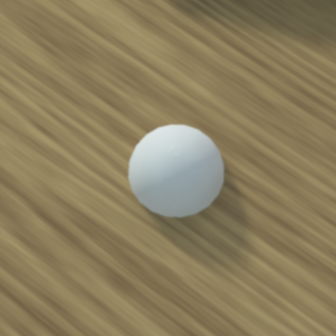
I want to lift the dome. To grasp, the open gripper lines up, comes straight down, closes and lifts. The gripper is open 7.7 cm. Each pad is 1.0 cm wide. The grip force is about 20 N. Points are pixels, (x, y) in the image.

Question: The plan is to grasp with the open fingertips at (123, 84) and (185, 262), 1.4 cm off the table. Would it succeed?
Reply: No
